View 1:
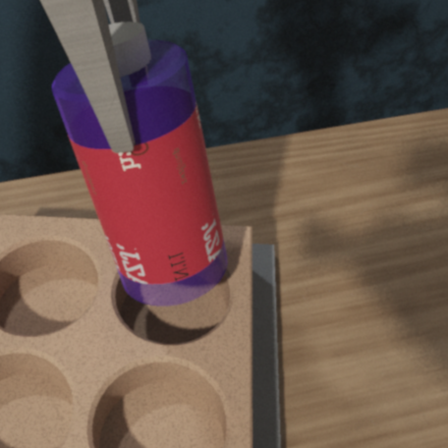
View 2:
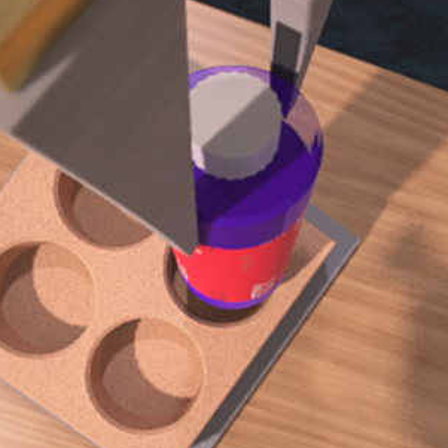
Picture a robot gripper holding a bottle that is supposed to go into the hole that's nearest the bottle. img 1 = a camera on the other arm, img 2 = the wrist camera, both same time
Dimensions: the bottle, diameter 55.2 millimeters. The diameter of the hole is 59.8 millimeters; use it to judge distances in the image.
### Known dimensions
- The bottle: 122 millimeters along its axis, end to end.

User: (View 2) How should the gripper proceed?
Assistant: Swing the bottle's tail end 2.1° right and 17.3° down in the image, pivoting on its leading end. Shift the bottle 0.50 cm left and 0.53 cm down in the image. Then push it straight in.
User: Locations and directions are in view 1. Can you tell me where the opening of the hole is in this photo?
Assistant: [172, 290]
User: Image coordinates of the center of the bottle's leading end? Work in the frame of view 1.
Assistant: [175, 270]
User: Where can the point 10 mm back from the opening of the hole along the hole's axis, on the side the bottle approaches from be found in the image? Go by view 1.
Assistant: [171, 279]
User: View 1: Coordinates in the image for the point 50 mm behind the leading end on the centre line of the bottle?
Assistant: [152, 189]
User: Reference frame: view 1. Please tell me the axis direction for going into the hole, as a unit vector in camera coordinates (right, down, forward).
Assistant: [0.01, 0.62, 0.79]
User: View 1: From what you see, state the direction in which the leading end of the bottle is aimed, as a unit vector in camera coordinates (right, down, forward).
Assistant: [0.20, 0.77, 0.61]
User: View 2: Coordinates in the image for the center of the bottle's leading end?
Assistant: [233, 257]
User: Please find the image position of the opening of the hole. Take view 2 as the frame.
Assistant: [223, 267]
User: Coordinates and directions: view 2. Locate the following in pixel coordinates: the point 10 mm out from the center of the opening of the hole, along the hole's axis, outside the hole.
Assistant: [223, 267]
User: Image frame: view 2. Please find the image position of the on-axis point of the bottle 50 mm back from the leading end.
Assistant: [232, 218]
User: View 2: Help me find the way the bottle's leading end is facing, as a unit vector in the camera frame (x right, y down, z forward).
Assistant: [0.00, 0.28, 0.96]
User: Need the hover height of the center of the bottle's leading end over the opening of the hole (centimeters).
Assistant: 0.77 cm
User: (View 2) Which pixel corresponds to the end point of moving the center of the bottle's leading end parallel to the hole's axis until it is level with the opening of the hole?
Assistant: [232, 257]
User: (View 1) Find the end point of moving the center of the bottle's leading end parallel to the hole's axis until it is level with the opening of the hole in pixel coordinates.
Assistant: [175, 278]
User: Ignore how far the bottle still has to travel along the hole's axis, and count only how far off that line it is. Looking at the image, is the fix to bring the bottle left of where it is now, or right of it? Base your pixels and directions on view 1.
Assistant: The fix is to bring it left.
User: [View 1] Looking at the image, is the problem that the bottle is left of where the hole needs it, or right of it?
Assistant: It's right of it.
